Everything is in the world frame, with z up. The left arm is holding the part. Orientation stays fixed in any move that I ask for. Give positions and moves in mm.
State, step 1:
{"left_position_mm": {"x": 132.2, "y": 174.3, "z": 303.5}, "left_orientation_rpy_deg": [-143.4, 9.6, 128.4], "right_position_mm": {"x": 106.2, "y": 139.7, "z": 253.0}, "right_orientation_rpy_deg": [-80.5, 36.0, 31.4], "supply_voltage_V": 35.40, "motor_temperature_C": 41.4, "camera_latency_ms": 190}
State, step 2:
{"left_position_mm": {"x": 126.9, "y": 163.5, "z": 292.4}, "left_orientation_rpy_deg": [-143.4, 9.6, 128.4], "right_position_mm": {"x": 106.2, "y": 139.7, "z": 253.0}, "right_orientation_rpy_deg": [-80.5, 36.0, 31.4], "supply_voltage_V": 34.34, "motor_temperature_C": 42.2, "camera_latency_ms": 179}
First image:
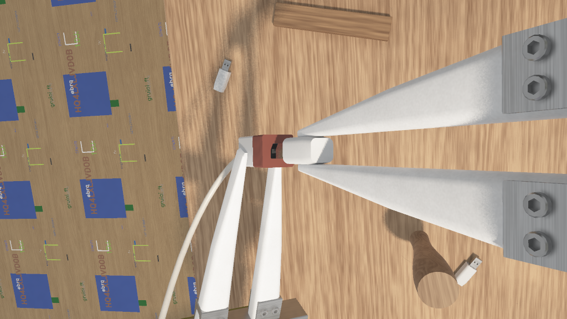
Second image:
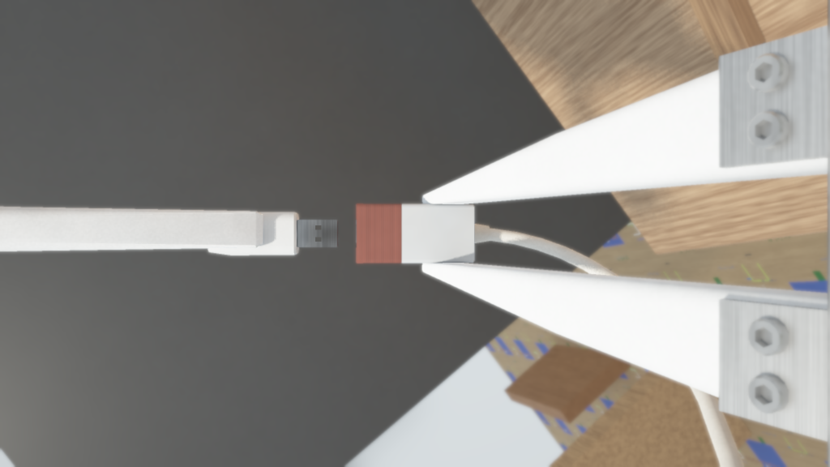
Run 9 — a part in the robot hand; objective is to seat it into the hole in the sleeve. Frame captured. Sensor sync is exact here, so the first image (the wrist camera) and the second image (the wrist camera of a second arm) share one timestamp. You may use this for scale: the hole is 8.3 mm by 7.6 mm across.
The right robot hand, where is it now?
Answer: {"x": 106.2, "y": 139.7, "z": 253.0}
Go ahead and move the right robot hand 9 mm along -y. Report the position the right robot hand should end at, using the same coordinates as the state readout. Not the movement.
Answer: {"x": 106.2, "y": 130.7, "z": 253.0}
